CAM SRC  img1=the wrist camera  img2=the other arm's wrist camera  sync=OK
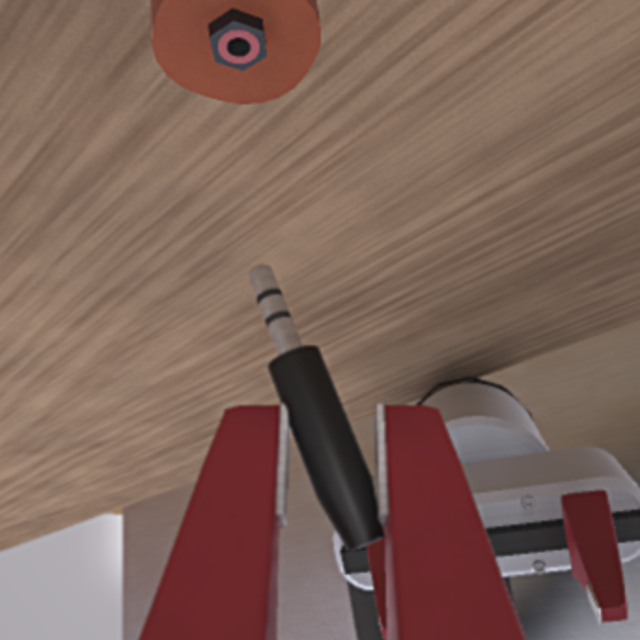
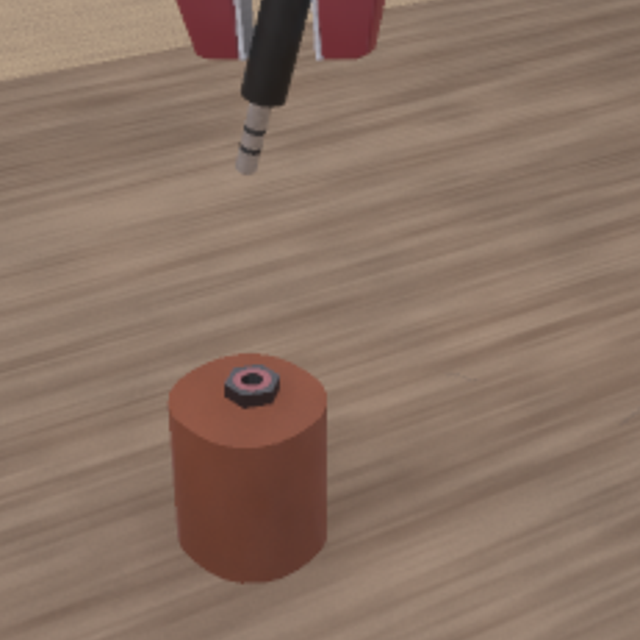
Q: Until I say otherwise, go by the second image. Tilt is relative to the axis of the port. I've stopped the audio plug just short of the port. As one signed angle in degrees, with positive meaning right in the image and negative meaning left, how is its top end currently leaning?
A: 13°
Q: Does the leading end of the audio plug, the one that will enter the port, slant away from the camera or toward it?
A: away
